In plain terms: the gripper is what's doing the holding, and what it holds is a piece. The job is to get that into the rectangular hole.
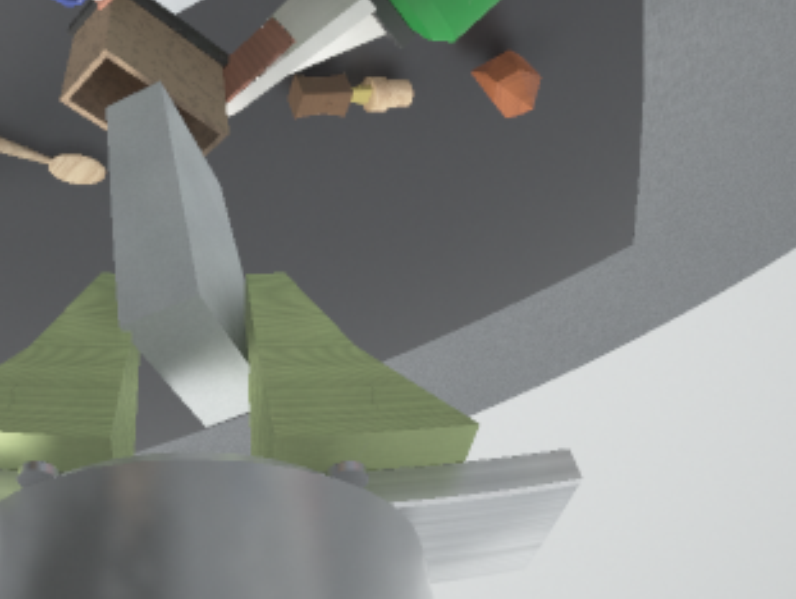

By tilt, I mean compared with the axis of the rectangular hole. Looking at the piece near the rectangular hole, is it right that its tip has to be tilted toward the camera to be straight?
Yes

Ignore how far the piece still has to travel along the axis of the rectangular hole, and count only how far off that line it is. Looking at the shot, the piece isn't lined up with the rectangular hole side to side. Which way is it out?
Right

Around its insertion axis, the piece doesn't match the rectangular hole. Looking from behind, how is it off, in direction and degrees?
Clockwise by 25°

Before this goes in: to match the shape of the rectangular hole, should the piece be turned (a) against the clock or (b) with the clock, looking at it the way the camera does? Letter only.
a

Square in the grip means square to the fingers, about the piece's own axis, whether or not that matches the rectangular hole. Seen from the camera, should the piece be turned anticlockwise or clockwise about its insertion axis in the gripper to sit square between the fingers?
Clockwise

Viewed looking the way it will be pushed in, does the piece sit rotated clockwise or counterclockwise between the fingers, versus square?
counterclockwise

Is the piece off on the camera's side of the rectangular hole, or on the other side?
the other side

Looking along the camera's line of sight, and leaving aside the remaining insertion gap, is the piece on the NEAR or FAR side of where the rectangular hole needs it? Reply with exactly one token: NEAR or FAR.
FAR

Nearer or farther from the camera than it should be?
farther

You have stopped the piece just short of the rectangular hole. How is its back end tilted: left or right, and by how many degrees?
Right, 6°

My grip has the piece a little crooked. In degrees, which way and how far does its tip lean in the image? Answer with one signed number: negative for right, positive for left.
6°

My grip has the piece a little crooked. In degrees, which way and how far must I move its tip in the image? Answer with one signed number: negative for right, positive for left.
-6°
